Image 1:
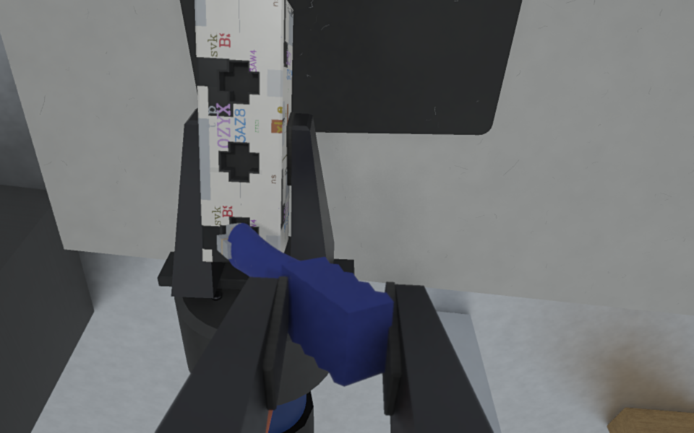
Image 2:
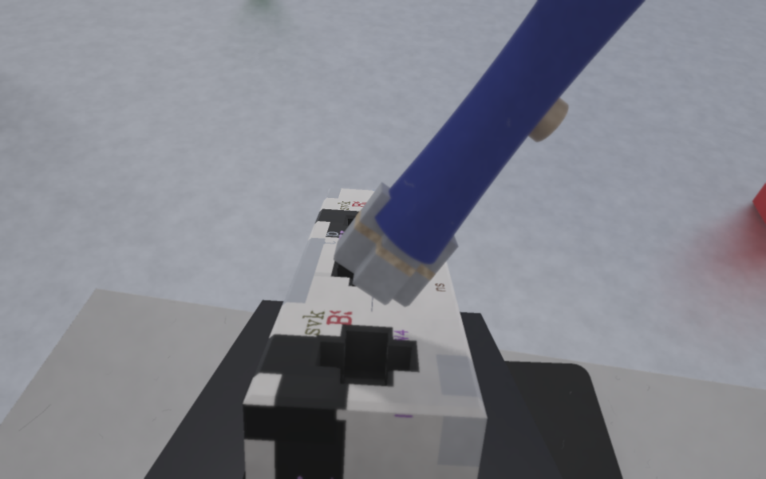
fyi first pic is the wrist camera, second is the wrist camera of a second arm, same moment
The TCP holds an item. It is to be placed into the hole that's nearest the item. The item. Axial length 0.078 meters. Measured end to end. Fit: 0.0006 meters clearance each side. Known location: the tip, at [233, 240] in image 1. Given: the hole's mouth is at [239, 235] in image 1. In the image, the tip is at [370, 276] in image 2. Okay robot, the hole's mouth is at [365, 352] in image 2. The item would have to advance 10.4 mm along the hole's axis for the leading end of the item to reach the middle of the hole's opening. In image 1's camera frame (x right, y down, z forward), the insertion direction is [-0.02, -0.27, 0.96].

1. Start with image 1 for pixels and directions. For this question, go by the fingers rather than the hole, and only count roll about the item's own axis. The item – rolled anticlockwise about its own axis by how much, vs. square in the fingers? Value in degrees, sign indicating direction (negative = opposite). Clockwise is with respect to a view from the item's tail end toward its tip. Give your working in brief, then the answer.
Across its tip, its midline runs from [233, 224] to [233, 255]
Square in the fingers, that would run from [233, 224] to [233, 255]
So it's rolled about 0°
So: 0
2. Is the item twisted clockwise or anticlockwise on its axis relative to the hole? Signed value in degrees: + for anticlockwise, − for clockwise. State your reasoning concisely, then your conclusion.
Across its tip, its midline runs from [233, 224] to [233, 255]
Matched to the hole, that would run from [233, 224] to [233, 255]
So it's rolled about 0°
So: 0
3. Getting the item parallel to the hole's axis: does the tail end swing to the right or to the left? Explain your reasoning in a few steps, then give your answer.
Tip at [233, 240]
50 mm back along its center line: [304, 294]
If it were straight, that would be at [187, 308]
The difference has a component of 111.0 px to the right
At about 4.12 px/mm, that's 111.0 / 4.12 = 26.9 mm
Its tail end leans asin(26.9 / 50) = 33° that way, so its tip points to the left
So: left
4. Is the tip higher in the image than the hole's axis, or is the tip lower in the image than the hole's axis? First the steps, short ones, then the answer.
Tip at [233, 240], hole at [239, 235]
Gap along the axis ≈ 10.4 mm
Pushed straight in, it lands at [239, 230]
Its miss has a component of 5.0 px toward the top of the picture
Scale that way ≈ 2.66 px/mm
Offset = 5.0 / 2.66 = 1.9 mm
So: higher
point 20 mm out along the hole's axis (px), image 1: [226, 255]
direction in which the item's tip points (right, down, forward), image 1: [-0.55, -0.24, 0.80]
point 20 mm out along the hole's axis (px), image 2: [374, 209]
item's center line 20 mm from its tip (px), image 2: [468, 151]
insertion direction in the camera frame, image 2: [-0.06, 0.93, 0.36]
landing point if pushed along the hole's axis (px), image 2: [366, 344]
